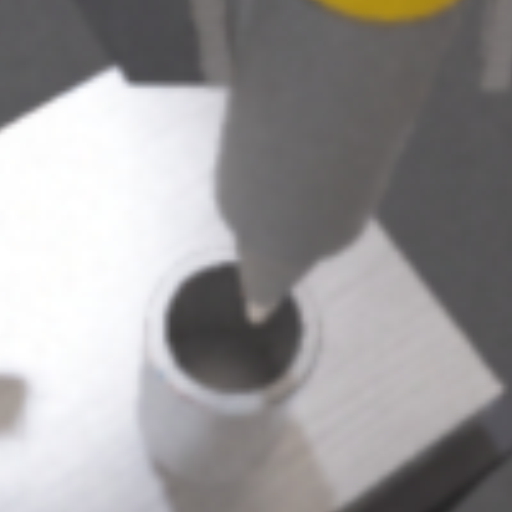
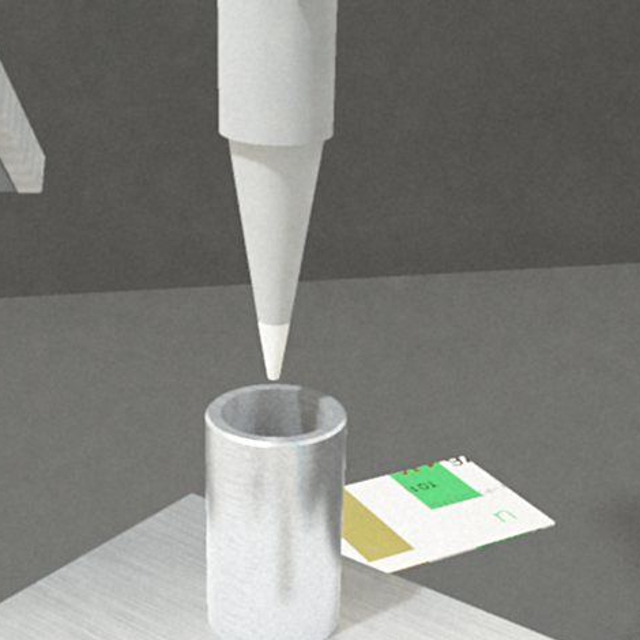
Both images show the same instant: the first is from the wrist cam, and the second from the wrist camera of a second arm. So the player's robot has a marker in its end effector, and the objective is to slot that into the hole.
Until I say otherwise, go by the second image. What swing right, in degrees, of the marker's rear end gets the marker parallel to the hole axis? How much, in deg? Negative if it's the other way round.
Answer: 0
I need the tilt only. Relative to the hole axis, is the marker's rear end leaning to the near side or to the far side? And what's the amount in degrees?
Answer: 0°
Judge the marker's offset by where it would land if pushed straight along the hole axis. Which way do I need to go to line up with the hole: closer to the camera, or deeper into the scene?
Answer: Closer to the camera.
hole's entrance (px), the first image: (233, 327)
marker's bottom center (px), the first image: (255, 315)
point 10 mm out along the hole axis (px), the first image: (241, 298)
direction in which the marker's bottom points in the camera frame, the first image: [-0.16, 0.30, 0.94]
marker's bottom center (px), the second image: (273, 377)
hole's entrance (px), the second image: (276, 412)
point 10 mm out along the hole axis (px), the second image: (277, 349)
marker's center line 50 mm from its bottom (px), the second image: (277, 26)
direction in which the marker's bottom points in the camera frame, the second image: [-0.04, 0.90, 0.43]
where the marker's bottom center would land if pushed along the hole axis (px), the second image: (273, 406)
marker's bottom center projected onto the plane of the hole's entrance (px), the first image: (251, 328)
